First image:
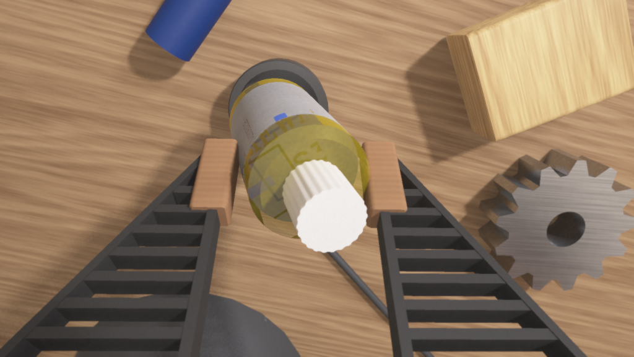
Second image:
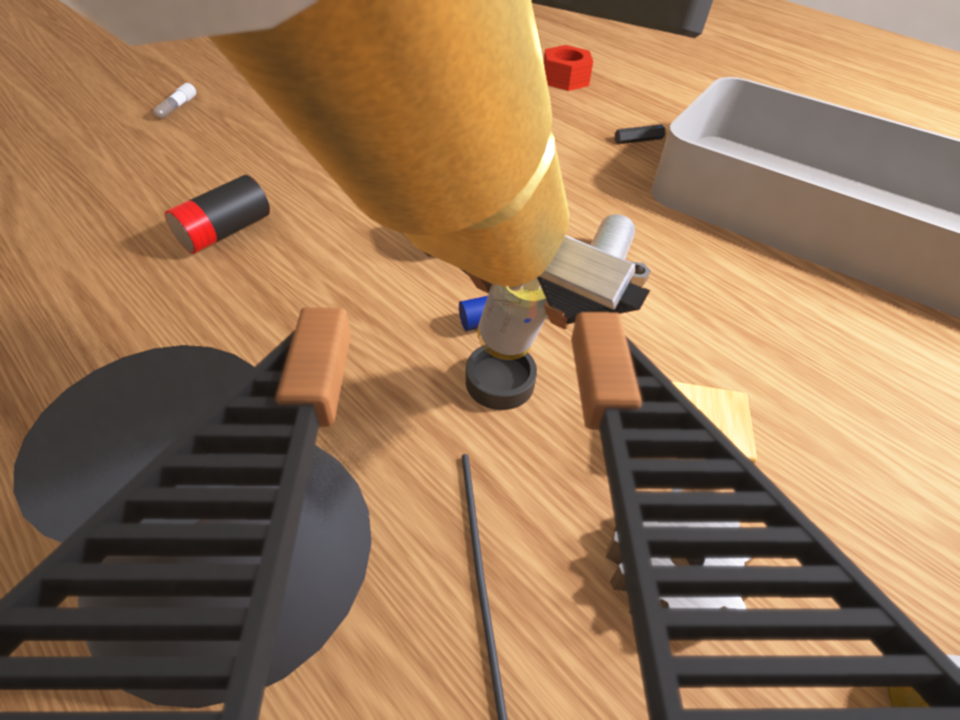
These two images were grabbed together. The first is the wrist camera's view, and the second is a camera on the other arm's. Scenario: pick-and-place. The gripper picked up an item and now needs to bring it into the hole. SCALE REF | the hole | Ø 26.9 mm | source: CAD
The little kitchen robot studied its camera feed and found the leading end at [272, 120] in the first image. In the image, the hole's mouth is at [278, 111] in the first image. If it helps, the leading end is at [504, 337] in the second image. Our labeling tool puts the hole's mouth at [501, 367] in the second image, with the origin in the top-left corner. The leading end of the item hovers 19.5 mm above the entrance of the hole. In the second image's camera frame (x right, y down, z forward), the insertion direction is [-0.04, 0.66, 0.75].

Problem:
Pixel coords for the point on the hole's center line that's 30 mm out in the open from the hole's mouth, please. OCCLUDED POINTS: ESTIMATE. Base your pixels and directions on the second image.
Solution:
[506, 321]
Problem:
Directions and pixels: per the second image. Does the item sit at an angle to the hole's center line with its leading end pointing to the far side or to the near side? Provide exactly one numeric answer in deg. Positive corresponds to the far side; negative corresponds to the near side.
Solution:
12
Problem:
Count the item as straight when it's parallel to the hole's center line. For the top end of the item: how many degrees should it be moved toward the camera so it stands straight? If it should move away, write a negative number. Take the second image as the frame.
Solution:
-12°
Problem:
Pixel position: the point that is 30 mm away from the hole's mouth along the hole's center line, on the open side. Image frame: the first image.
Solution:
[272, 130]
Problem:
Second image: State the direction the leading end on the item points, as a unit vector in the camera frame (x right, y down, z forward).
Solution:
[-0.17, 0.46, 0.87]
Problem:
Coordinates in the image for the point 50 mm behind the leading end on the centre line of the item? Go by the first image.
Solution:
[321, 203]
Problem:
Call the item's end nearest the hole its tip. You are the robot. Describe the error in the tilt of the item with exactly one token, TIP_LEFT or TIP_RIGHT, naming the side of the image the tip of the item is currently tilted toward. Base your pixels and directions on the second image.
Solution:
TIP_LEFT
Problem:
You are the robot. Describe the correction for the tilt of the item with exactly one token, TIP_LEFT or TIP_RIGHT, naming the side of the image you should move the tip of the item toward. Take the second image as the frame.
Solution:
TIP_RIGHT
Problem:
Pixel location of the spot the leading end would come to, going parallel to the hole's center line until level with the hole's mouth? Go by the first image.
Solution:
[276, 109]
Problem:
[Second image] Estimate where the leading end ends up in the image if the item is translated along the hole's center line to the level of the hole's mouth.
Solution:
[501, 366]
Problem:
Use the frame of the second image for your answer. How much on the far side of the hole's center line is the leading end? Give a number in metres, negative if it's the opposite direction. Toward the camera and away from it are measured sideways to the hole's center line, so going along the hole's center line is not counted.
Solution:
0.0009
